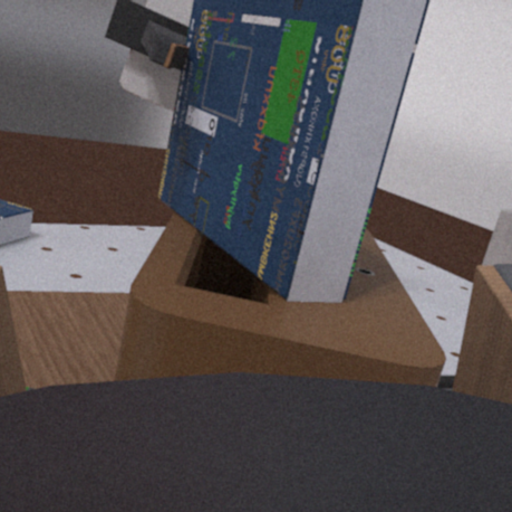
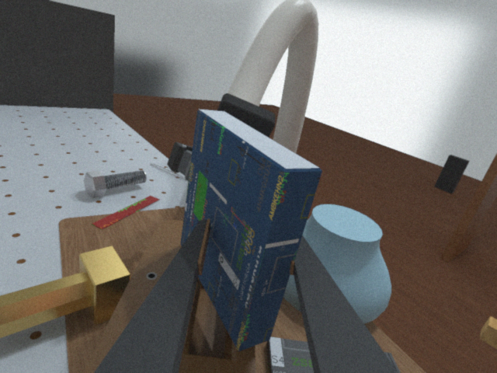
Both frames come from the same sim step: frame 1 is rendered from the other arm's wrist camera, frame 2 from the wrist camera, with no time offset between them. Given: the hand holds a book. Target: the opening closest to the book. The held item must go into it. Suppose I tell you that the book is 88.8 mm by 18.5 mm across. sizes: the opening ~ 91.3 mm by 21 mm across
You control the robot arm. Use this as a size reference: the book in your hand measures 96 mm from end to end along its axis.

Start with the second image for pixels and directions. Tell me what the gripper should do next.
Turn the book 29° clockwise, as seen from its top. Then push it straight in.
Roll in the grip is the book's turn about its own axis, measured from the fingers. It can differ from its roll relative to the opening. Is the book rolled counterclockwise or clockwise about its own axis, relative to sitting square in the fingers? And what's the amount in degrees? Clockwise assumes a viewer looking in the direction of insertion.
29° counterclockwise
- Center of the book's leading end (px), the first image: x=236, y=242
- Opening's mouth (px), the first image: x=235, y=243
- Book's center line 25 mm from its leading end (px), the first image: x=254, y=161
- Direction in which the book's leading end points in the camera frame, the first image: [-0.21, 0.93, 0.31]
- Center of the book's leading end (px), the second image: x=217, y=285
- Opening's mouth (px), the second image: x=218, y=285
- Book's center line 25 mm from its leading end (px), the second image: x=224, y=252
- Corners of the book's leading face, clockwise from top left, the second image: x=181, y=245, x=203, y=242, x=267, y=341, x=239, y=351
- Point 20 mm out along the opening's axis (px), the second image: x=223, y=259
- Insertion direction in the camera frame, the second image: [-0.19, 0.90, 0.39]
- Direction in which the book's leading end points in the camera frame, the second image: [-0.19, 0.90, 0.39]
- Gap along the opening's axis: 0.2 mm
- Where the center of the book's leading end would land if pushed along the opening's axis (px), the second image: x=217, y=285
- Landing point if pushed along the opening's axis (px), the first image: x=236, y=243
